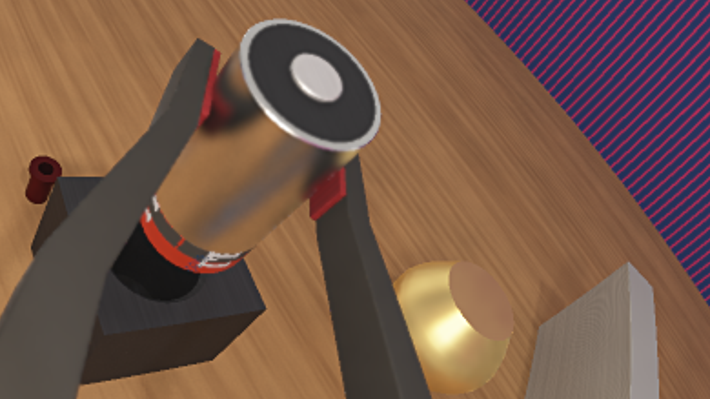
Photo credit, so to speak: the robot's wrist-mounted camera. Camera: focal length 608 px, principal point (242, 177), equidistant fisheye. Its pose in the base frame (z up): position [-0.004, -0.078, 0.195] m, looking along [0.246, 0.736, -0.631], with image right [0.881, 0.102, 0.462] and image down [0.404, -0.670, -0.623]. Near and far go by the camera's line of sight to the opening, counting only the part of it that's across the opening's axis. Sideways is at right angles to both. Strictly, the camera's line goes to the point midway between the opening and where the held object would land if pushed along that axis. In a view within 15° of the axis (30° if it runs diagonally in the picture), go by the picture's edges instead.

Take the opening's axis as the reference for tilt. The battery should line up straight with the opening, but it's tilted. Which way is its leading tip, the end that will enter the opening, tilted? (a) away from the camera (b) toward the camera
a
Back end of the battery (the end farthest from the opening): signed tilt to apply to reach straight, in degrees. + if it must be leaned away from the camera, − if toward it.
10°
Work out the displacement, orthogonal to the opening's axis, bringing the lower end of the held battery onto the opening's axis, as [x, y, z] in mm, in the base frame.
[-0.5, 12.3, 0.0]
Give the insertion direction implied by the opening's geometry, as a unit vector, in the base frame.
[0.00, 0.00, -1.00]
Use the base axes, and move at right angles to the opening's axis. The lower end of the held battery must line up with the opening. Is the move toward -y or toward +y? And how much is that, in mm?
+y, 12.3 mm
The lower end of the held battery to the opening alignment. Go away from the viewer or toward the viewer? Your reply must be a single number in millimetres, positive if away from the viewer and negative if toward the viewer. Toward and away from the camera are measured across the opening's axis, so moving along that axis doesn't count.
11.7
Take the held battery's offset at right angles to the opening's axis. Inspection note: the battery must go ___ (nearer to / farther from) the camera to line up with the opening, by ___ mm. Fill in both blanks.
Farther from, 11.7 mm
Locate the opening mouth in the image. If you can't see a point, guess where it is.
(156, 252)
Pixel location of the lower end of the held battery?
(196, 217)
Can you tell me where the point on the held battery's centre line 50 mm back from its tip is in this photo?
(287, 111)
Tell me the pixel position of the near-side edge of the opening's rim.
(133, 286)
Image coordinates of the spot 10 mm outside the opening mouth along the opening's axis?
(168, 235)
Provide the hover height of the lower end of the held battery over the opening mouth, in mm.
35.4 mm
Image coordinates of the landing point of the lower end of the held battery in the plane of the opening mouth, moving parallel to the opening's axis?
(150, 282)
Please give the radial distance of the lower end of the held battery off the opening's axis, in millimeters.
12.3 mm
